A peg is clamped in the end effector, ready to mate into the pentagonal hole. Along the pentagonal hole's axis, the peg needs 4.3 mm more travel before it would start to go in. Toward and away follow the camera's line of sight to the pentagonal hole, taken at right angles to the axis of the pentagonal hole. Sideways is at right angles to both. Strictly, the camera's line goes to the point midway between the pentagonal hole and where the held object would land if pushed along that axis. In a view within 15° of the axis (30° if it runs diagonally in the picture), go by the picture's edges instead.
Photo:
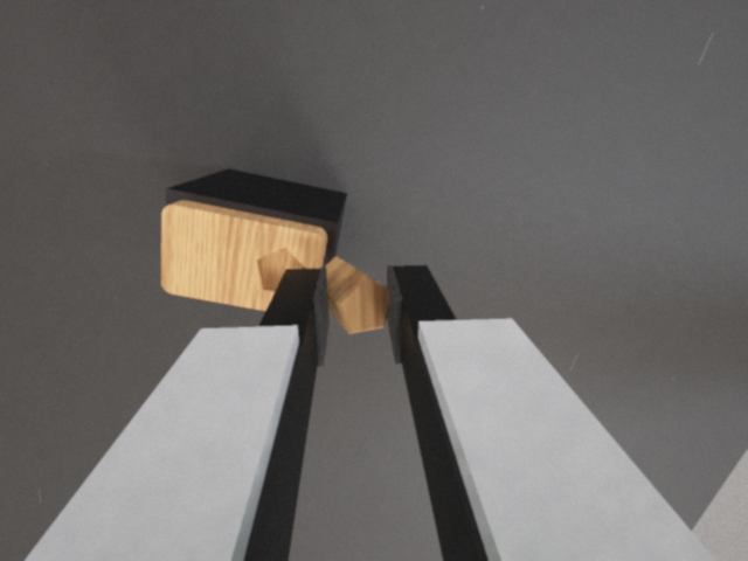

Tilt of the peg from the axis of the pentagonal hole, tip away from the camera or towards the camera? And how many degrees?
Away, 14.2 degrees
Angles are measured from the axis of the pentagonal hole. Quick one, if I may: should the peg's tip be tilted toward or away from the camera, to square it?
Toward
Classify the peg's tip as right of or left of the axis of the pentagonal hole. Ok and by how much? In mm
Right, 24.3 mm
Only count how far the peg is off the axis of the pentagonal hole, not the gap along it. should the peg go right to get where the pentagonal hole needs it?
no
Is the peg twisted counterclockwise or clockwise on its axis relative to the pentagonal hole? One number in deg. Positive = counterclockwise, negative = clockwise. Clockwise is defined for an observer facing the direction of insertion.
12.5
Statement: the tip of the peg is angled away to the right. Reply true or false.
false
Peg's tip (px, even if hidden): (336, 282)
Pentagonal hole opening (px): (281, 272)
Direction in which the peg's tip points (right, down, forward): [-0.38, -0.26, 0.89]
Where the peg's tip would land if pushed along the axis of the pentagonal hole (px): (337, 278)
